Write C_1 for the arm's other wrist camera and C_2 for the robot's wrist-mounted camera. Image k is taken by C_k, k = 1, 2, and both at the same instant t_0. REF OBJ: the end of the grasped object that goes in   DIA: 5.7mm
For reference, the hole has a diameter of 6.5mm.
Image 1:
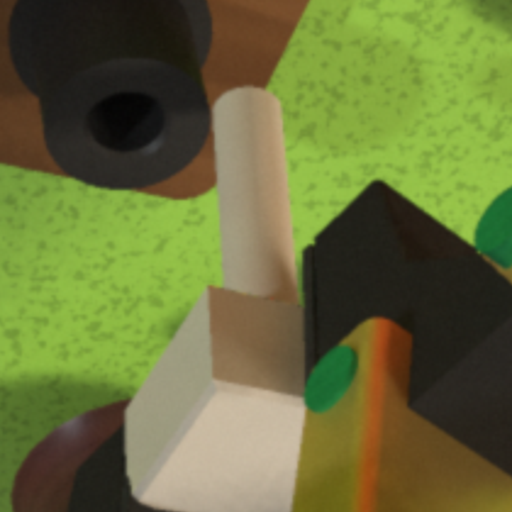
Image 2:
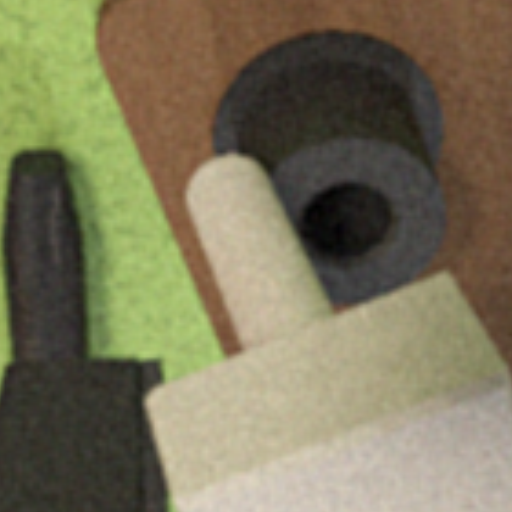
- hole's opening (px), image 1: [127, 126]
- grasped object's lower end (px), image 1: [246, 111]
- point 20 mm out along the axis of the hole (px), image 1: [157, 287]
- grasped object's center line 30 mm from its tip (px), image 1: [269, 407]
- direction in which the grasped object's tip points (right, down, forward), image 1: [-0.06, -0.79, 0.60]
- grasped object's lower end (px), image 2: [227, 192]
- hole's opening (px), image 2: [346, 225]
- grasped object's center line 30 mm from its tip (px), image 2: [355, 484]
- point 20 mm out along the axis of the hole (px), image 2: [386, 403]
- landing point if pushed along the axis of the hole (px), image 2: [225, 166]
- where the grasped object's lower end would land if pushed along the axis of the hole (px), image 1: [240, 84]

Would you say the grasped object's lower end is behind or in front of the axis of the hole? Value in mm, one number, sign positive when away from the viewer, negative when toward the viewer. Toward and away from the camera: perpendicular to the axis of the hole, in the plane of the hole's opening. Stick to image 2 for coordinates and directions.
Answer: -6.5

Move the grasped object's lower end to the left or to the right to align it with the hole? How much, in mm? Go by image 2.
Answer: right, 7.9 mm

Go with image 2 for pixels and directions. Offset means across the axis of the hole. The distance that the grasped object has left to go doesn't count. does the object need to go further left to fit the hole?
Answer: no

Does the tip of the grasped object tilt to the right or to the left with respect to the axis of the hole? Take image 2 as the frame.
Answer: left

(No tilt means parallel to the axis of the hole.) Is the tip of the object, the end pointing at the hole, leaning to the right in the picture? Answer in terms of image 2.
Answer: No

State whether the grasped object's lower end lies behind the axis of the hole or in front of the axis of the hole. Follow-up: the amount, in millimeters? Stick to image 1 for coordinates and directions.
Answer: in front, 1.8 mm

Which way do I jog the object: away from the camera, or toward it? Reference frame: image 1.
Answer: away
